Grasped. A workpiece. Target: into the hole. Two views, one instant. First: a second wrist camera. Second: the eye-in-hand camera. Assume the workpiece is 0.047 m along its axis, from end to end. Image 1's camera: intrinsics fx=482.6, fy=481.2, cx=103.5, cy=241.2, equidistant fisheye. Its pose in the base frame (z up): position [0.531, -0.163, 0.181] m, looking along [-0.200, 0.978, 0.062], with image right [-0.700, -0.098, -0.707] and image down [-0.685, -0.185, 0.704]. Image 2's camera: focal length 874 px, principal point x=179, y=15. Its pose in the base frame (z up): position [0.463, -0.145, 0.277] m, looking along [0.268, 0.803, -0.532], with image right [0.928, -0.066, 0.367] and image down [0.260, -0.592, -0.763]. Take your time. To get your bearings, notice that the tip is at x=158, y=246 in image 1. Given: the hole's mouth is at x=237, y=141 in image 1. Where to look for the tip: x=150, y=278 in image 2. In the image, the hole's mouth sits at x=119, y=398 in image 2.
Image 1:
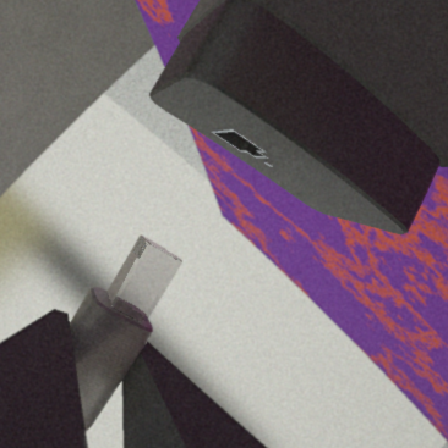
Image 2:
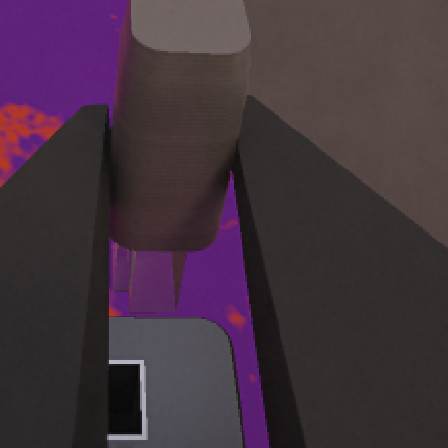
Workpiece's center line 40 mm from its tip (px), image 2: x=182, y=63
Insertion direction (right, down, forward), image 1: [0.50, -0.86, -0.11]
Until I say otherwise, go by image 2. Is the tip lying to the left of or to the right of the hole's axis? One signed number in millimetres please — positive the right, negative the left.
2.2
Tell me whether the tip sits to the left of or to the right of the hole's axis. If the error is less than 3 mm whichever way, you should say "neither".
neither
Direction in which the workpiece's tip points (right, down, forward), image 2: [-0.11, 0.80, 0.58]
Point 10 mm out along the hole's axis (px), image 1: x=214, y=182
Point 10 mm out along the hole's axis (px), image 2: x=123, y=362
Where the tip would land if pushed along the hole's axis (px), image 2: x=135, y=384
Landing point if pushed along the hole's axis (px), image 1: x=223, y=134
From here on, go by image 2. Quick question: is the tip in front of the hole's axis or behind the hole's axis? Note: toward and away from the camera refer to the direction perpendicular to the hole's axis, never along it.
Behind
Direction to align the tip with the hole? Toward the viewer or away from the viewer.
Toward
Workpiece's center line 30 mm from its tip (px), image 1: x=87, y=363
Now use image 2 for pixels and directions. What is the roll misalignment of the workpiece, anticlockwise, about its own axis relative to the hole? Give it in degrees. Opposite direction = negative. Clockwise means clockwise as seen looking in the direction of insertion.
0.0
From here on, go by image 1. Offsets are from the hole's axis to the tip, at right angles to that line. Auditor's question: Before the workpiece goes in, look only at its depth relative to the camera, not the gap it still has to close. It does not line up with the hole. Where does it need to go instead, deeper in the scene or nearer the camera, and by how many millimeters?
Nearer the camera, 1.6 mm
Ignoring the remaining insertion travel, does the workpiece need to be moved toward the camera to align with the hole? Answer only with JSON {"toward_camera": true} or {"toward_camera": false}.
{"toward_camera": true}
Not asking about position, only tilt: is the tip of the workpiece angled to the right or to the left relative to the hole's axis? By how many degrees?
Left, 0.1 degrees
